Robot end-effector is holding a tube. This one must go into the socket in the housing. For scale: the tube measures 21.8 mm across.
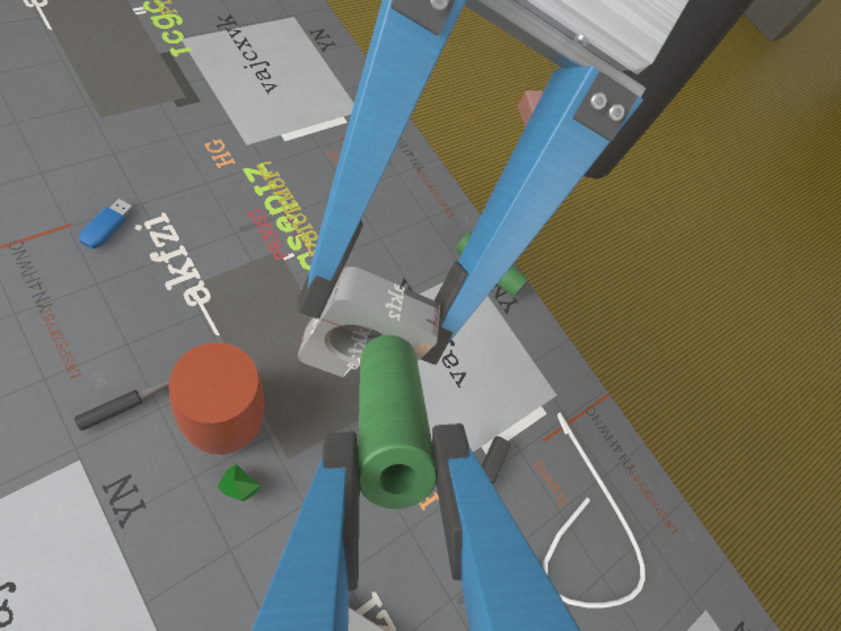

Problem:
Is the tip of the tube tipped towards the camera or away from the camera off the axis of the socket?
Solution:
away

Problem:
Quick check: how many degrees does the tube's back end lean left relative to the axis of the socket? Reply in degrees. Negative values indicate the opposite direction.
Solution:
-6

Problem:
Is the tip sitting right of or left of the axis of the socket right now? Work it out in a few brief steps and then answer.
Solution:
Tip at (388, 360), socket at (358, 345)
Gap along the axis ≈ 5.7 mm
Pushed straight in, it lands at (390, 348)
Its miss has a component of 32.1 px right
Scale that way ≈ 2.56 px/mm
Offset = 32.1 / 2.56 = 12.5 mm
Answer: right

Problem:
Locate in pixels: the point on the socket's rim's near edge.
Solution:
(361, 328)

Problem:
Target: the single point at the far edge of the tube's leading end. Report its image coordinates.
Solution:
(385, 385)

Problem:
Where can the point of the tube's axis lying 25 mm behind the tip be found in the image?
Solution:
(391, 394)

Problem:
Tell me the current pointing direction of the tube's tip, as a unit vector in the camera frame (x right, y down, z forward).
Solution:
[-0.09, -0.39, 0.91]

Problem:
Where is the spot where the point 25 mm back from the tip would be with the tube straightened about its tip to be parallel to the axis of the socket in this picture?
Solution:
(378, 418)

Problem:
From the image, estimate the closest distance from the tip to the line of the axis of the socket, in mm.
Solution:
12.7
